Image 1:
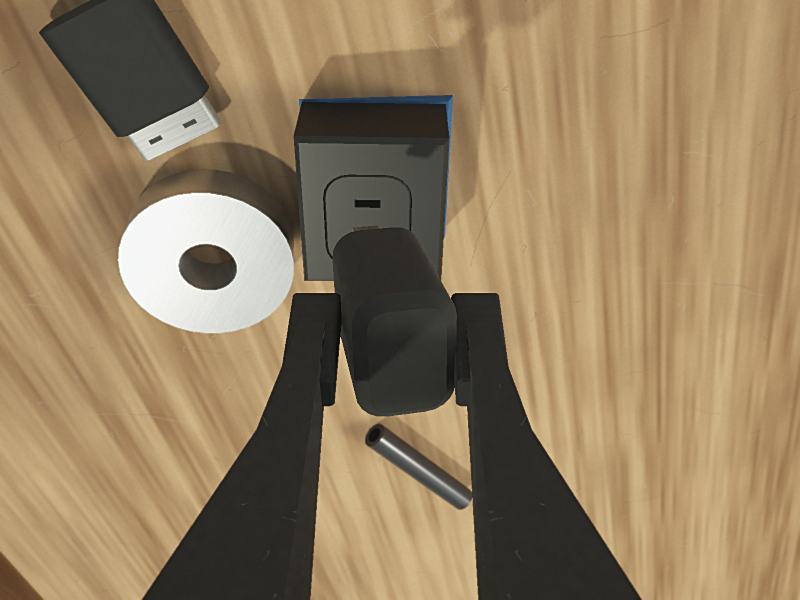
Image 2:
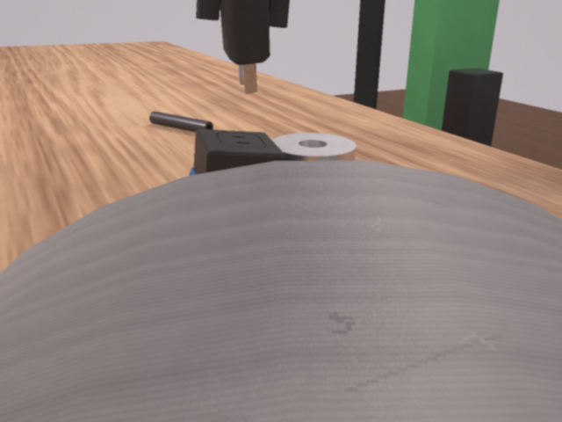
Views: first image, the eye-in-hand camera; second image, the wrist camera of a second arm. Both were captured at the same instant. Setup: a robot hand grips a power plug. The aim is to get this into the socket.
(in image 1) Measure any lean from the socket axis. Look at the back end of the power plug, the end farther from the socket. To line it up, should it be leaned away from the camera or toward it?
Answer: Away
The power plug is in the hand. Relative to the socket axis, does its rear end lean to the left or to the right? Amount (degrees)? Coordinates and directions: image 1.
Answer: 10° right
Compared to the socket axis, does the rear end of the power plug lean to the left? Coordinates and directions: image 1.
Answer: No
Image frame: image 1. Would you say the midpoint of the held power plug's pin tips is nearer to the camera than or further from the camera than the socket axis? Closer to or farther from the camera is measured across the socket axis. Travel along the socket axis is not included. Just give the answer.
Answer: Nearer
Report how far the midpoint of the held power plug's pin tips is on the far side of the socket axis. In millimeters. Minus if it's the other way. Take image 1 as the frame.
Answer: -10
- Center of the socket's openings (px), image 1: (367, 222)
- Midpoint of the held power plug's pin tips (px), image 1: (366, 252)
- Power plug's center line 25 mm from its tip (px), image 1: (382, 296)
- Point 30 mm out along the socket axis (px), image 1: (363, 284)
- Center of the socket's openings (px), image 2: (240, 139)
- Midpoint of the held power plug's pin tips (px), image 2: (248, 88)
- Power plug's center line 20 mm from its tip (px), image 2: (246, 49)
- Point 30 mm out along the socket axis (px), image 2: (245, 84)
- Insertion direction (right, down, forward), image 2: [-0.11, 0.93, 0.36]
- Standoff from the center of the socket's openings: 30 mm
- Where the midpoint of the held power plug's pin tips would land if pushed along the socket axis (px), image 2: (243, 144)
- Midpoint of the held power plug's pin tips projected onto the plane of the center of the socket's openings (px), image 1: (369, 192)
